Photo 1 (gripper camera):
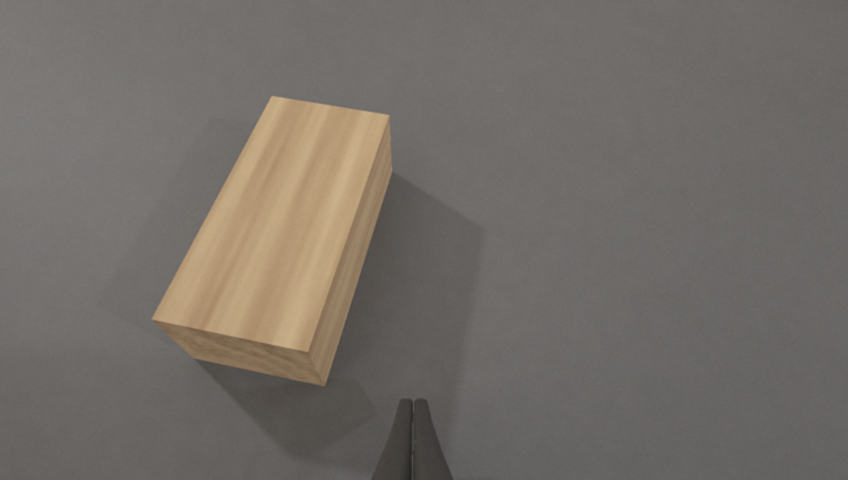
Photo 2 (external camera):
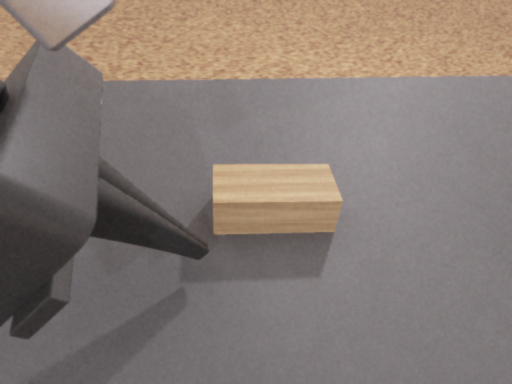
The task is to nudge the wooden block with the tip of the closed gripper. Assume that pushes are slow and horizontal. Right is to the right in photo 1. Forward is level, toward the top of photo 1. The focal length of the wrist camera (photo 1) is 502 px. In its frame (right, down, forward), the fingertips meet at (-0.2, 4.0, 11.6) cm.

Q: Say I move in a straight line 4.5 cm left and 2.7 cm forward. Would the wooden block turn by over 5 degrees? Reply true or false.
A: true
